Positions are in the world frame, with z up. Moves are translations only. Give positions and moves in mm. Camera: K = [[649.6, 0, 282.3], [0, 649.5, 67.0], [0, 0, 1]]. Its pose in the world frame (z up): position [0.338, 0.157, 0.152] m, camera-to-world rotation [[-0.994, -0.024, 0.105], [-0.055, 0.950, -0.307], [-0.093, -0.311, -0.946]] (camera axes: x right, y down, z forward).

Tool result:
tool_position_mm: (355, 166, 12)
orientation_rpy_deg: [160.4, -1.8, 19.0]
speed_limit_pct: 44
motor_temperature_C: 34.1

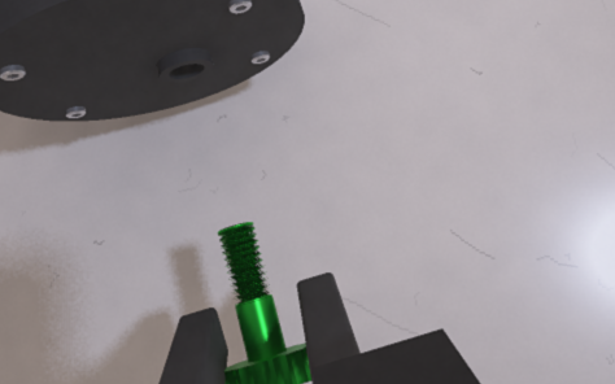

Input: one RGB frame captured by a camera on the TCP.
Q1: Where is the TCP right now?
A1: (355, 166, 12)
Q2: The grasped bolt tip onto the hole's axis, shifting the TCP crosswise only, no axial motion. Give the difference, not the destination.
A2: (2, 1, -3)
